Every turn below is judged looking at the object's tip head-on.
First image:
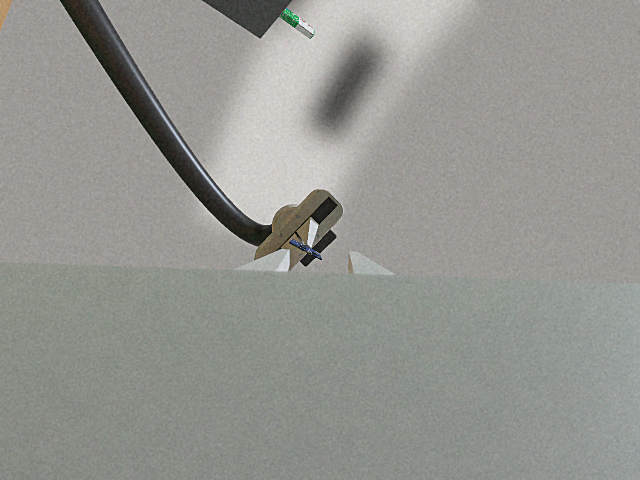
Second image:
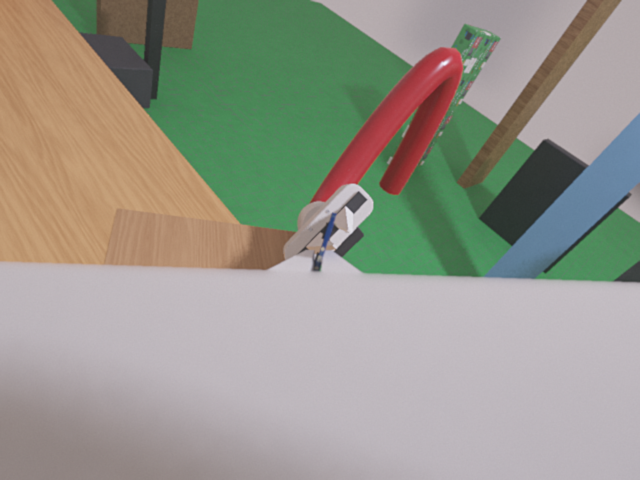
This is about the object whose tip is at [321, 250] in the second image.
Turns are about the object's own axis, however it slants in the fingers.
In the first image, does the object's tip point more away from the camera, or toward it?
toward
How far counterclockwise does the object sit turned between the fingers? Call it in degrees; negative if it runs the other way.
16
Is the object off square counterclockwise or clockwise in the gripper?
counterclockwise
